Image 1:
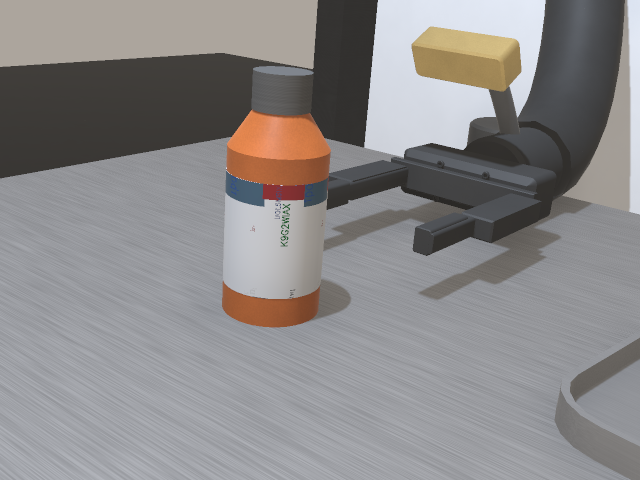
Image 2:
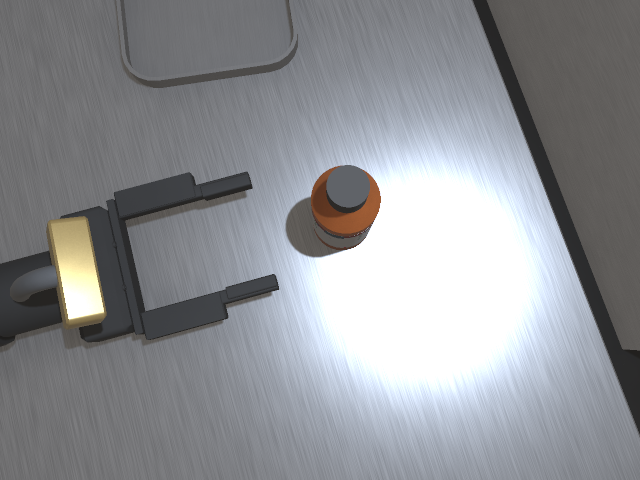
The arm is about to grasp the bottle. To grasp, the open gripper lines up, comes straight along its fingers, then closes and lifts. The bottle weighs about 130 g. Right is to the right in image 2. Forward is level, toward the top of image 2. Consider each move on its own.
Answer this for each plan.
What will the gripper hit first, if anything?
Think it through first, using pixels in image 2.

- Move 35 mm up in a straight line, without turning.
Path of the gripper's tip: [263, 229] to [258, 221]
Height above the table: 33 mm to 68 mm
Nothing is in the way.
Answer: Nothing

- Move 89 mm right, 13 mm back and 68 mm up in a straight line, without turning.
Path of the gripper's tip: [263, 229] to [385, 230]
Height above the table: 33 mm to 101 mm
After 69 mm, a finger hits the bottle at [318, 184].
Answer: The bottle
